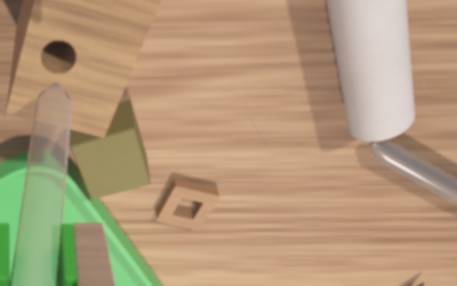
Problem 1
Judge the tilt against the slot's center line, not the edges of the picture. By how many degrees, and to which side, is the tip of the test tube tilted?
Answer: 3° to the right

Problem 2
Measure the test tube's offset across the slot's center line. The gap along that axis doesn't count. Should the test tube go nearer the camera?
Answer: Yes

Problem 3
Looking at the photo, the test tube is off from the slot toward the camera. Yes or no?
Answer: No

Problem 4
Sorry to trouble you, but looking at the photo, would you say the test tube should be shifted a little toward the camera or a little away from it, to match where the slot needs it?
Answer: toward
